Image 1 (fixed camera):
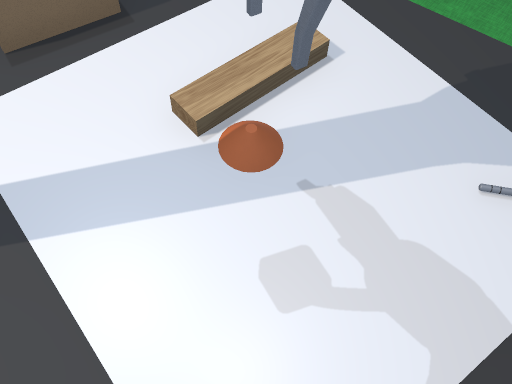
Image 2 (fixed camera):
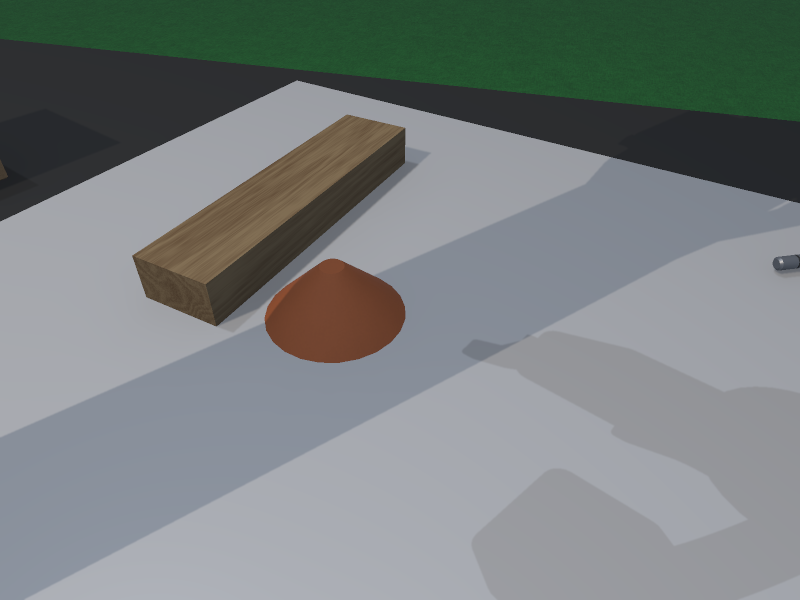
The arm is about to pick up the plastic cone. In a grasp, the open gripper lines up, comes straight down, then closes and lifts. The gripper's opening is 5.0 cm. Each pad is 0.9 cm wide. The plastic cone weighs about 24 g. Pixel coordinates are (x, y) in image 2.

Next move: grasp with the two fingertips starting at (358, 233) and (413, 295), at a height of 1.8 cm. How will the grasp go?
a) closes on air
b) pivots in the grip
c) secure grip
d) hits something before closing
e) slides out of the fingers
a
